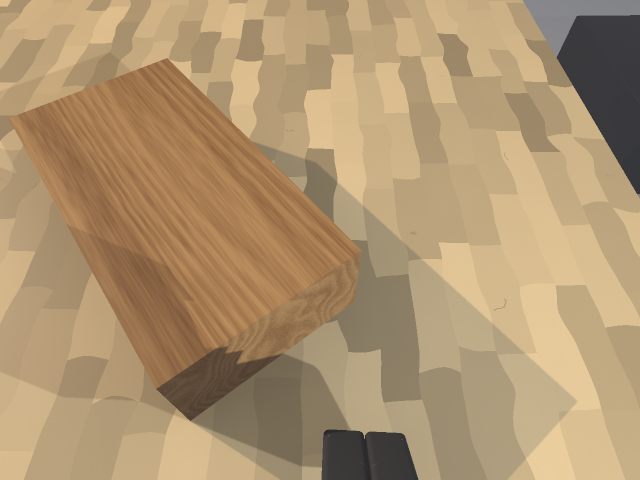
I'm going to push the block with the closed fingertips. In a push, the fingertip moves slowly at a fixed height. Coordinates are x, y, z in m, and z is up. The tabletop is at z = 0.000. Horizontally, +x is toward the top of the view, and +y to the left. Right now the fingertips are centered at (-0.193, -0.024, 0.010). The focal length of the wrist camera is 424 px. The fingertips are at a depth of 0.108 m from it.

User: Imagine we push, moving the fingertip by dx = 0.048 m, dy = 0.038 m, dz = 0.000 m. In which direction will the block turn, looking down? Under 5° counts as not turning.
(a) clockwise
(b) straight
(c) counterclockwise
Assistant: b
